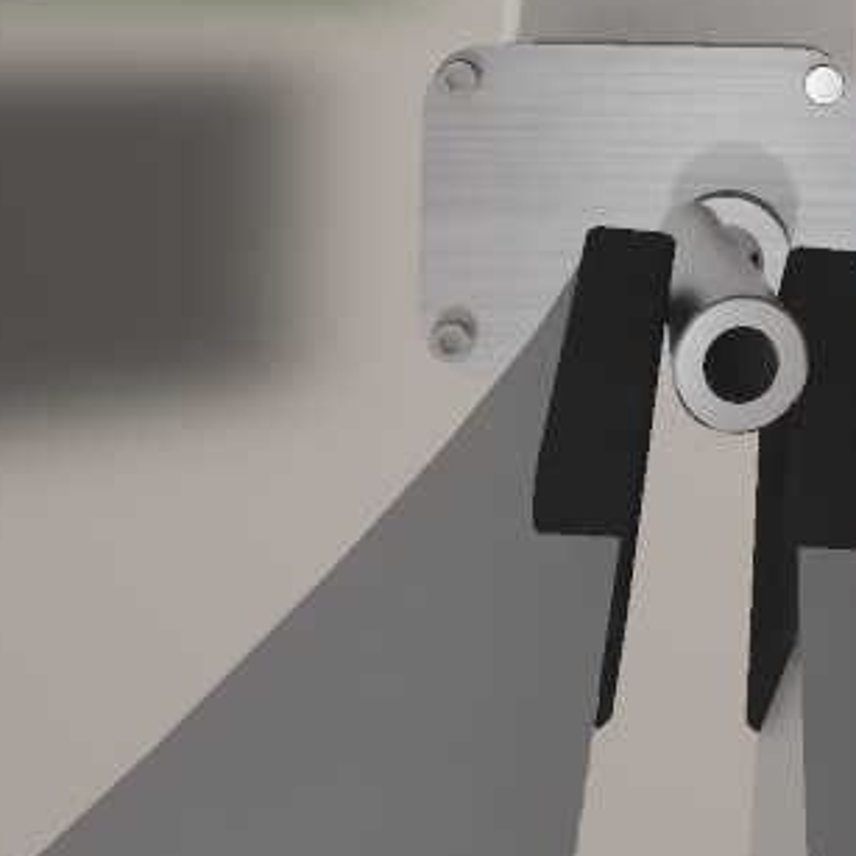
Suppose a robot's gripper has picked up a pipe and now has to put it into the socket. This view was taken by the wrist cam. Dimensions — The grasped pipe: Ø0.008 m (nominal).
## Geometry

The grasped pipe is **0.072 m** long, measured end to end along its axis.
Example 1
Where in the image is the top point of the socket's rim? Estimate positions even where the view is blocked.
[724, 229]

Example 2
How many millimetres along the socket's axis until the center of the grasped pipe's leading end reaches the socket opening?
Unclear from nearly end-on: about 15 to 32 mm. A side view would settle it.

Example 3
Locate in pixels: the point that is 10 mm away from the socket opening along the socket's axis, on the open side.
[719, 280]

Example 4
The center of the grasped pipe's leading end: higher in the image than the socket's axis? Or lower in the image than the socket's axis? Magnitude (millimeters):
Higher, 8.2 mm

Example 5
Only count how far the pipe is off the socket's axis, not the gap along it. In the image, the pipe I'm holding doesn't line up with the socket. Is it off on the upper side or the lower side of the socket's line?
upper

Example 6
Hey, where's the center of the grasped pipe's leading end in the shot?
[690, 234]

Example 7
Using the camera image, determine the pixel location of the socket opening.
[724, 263]

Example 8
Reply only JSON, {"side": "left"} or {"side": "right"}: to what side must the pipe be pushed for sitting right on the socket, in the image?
{"side": "right"}

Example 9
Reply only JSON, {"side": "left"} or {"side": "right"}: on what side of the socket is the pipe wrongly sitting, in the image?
{"side": "left"}

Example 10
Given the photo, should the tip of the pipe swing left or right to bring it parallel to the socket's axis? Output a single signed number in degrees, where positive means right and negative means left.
8.2

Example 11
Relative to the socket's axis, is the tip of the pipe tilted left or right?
Left

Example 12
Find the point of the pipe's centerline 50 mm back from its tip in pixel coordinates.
[716, 301]

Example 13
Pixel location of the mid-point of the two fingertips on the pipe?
[722, 297]

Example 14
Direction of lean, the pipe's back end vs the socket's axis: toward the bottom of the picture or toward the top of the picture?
Up

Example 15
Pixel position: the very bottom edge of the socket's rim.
[724, 298]

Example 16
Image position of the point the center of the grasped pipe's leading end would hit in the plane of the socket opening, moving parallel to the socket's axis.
[705, 206]
